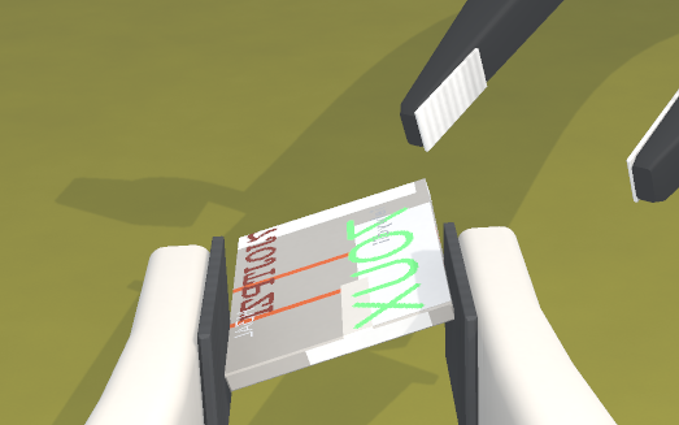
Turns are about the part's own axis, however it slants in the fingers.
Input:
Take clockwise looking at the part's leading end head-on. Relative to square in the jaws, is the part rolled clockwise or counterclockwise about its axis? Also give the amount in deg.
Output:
Clockwise, 16 deg
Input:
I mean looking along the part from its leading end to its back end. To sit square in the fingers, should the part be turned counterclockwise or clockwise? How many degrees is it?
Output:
Counterclockwise, 16 deg
